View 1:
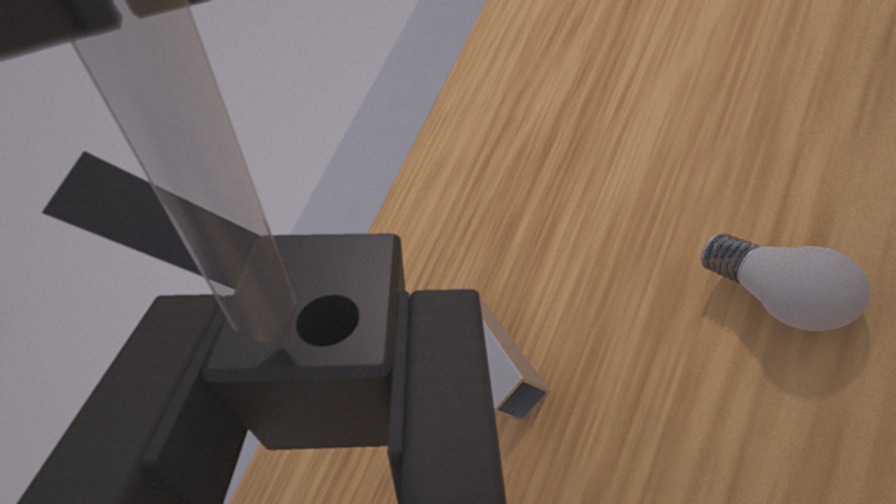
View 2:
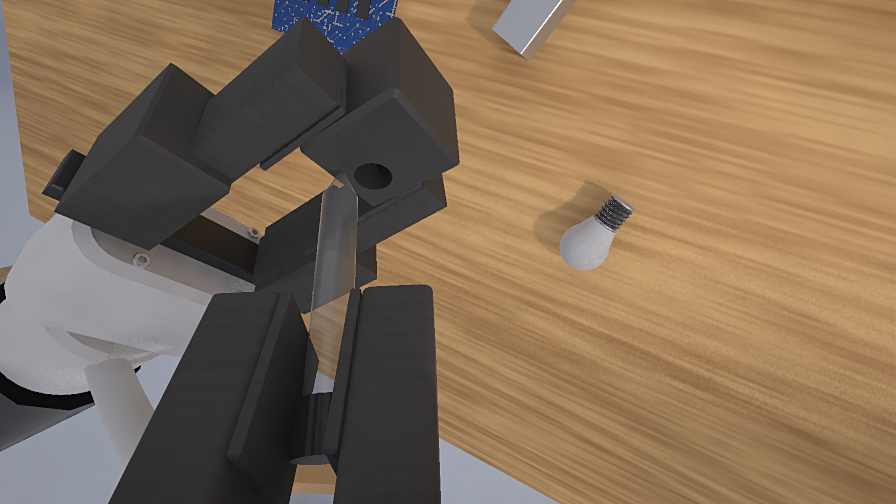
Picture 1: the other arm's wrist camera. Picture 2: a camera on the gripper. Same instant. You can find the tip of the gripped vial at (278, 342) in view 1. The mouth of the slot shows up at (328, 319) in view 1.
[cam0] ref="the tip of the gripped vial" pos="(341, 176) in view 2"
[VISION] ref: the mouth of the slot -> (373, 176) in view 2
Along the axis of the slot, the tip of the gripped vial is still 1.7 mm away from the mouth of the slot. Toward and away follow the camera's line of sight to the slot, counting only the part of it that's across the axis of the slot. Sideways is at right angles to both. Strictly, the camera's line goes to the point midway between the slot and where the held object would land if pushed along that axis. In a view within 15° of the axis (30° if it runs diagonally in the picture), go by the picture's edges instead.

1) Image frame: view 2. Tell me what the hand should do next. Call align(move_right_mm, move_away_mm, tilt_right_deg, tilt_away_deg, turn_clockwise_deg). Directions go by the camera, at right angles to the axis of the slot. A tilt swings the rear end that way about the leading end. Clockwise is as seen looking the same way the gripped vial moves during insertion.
align(8.4, 0.5, -2, 2, 0)
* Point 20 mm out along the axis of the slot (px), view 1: (298, 233)
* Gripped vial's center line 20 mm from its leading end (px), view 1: (235, 249)
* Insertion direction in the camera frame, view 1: [-0.01, 0.70, 0.72]
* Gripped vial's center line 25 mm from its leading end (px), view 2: (336, 252)
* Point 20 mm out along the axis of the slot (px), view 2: (369, 235)
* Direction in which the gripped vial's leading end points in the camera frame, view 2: [-0.10, -0.82, 0.56]
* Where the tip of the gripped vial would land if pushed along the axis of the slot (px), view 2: (342, 171)
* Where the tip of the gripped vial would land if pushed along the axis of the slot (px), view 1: (281, 348)
